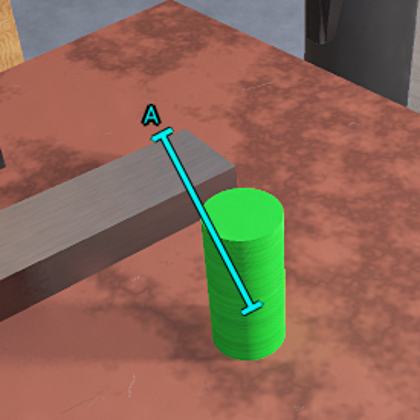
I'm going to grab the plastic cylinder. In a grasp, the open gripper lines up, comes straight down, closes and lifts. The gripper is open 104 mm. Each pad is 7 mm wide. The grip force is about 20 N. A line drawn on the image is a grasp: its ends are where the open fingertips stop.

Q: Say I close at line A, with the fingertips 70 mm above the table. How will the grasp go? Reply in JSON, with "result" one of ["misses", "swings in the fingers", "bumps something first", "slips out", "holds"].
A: {"result": "misses"}
